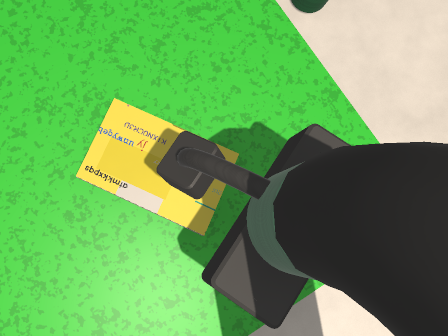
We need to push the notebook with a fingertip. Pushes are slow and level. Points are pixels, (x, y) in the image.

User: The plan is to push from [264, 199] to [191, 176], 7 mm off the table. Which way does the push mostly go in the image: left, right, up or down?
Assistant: left

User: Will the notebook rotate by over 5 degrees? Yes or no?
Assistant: No
